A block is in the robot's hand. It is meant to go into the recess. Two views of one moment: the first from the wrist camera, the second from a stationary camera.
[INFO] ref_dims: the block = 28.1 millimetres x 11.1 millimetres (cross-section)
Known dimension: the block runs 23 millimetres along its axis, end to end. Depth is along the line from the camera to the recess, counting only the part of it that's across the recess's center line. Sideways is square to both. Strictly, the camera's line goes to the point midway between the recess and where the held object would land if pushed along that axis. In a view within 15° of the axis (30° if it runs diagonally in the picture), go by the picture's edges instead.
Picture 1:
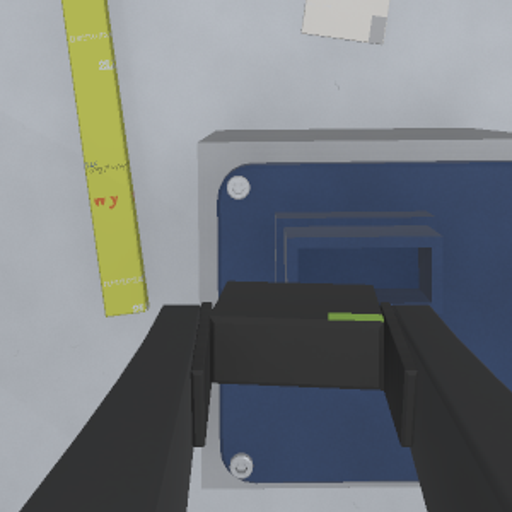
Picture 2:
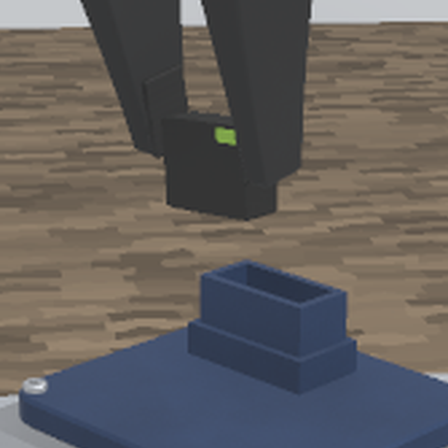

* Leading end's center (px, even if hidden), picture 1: [299, 309]
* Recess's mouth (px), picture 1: [365, 275]
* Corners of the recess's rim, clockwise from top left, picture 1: [297, 248], [431, 247], [432, 303], [298, 304]
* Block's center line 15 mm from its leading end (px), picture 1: [297, 337]
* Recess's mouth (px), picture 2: [272, 282]
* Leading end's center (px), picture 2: [222, 210]
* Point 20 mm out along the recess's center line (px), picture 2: [274, 204]
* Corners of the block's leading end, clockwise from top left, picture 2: [172, 207], [198, 200], [273, 213], [246, 221]
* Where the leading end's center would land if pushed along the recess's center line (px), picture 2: [221, 270]
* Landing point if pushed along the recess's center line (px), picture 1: [294, 287]

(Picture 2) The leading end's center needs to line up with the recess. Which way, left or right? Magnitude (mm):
Right, 12.8 mm

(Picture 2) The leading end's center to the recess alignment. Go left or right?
Right

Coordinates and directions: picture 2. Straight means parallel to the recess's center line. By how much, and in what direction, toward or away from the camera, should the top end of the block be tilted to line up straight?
4° toward the camera

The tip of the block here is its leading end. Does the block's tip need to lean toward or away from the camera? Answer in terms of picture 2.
It needs to lean away from the camera.

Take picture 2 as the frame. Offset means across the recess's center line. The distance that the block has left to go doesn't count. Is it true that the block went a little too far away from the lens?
Yes

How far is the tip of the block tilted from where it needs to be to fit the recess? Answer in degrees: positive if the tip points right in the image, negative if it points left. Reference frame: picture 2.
+4°

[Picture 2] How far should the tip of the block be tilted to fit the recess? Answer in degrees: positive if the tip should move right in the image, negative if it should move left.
-4°

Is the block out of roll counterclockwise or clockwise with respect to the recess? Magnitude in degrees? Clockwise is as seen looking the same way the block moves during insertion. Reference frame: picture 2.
Clockwise, 1°
